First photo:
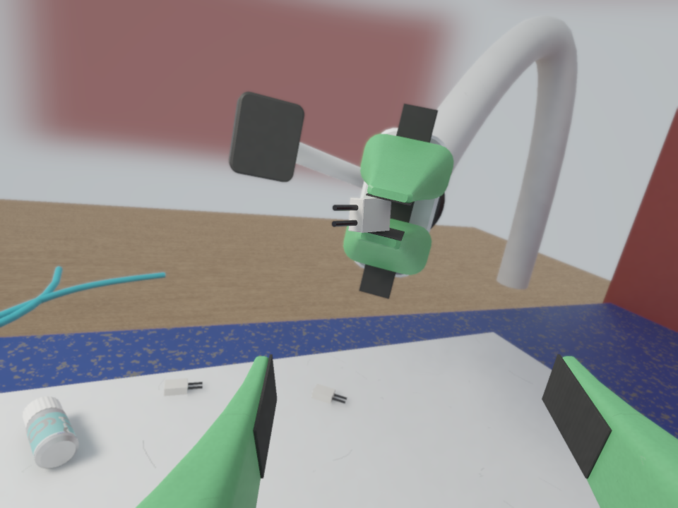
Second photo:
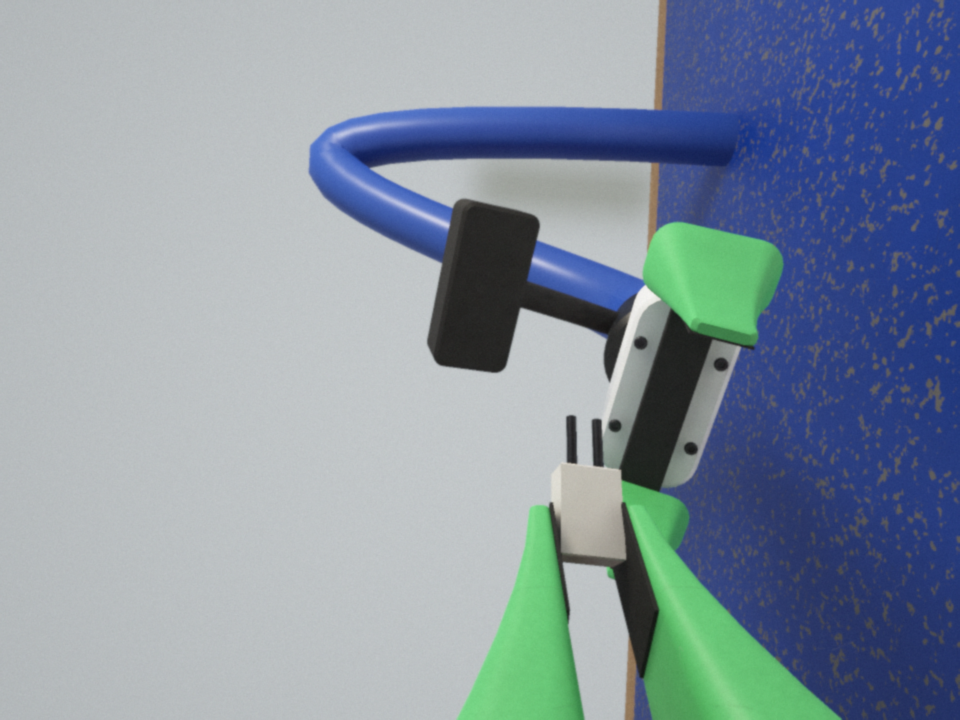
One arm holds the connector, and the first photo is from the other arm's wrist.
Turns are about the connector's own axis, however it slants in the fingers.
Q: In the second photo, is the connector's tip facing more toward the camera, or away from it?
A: away
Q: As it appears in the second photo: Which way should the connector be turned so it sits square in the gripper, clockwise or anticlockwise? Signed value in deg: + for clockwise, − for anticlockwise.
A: -9.5
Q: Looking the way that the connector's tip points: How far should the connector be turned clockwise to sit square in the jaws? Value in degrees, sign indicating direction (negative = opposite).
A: -9.5
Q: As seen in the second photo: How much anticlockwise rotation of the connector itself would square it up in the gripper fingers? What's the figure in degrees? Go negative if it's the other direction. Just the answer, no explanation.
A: +9.5
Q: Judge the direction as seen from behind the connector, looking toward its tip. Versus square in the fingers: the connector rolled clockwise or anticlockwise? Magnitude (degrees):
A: clockwise, 9.5°
